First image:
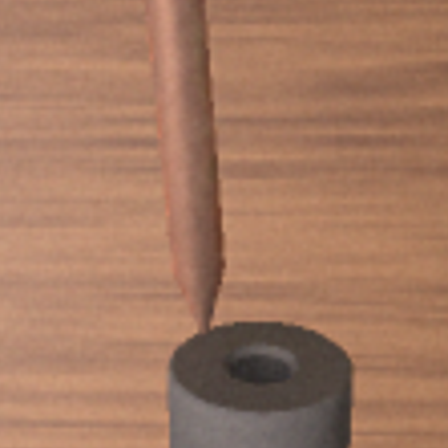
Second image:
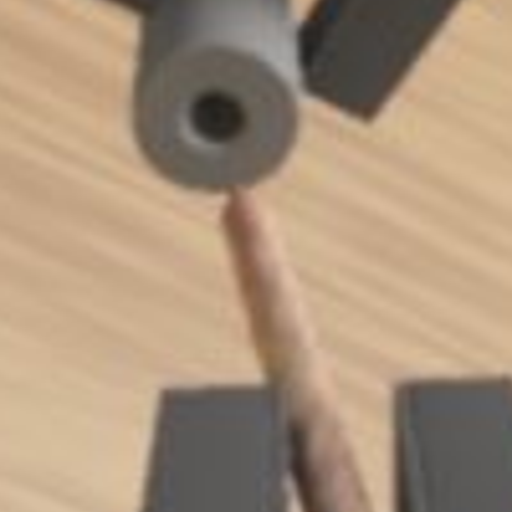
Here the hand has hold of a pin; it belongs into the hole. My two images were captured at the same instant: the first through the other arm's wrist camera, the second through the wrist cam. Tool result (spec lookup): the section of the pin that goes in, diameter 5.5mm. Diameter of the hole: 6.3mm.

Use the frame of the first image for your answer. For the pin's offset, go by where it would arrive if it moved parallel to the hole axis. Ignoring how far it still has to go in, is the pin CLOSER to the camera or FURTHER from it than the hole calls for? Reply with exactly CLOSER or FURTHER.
FURTHER

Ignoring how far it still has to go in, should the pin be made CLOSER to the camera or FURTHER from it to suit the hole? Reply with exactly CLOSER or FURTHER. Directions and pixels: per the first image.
CLOSER

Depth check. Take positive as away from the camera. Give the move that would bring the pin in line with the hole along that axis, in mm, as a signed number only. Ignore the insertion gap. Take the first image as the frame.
-6

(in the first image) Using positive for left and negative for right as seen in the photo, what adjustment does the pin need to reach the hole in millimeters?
-6 mm

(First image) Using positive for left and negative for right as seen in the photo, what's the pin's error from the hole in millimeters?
+6 mm

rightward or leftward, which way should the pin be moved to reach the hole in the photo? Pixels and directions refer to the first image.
rightward

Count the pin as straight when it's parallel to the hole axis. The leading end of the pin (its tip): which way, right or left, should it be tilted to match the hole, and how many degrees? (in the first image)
Left, 4°

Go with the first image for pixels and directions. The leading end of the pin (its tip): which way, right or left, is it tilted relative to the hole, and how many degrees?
Right, 4°

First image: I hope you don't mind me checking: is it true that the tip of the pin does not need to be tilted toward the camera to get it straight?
No

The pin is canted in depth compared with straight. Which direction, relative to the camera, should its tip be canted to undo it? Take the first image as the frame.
Toward the camera
